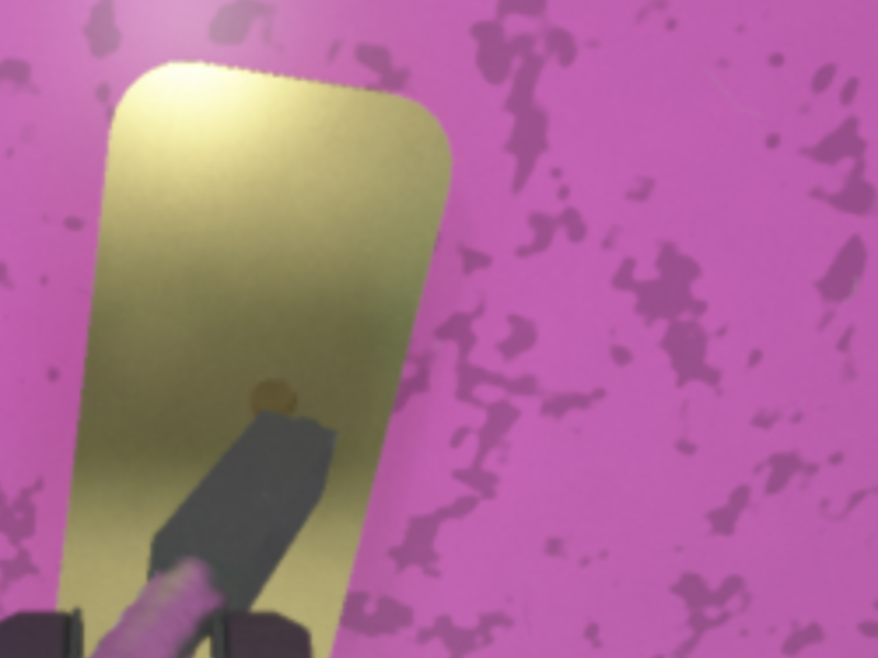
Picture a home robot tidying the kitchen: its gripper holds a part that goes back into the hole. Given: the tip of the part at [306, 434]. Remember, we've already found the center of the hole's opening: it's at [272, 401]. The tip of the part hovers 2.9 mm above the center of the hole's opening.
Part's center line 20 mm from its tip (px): [249, 512]
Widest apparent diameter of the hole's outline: 47 px
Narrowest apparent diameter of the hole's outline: 44 px
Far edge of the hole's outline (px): [277, 423]
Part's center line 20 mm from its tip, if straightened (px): [324, 503]
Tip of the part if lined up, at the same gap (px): [274, 409]
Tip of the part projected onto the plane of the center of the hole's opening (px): [304, 426]
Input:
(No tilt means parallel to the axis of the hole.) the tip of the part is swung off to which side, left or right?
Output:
right
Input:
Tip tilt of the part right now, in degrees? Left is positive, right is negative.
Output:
-22°
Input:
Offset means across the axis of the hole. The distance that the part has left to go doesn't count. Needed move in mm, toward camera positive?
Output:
4 mm
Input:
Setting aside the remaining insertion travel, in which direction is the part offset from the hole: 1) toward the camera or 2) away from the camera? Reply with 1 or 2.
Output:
2
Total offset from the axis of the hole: 5 mm
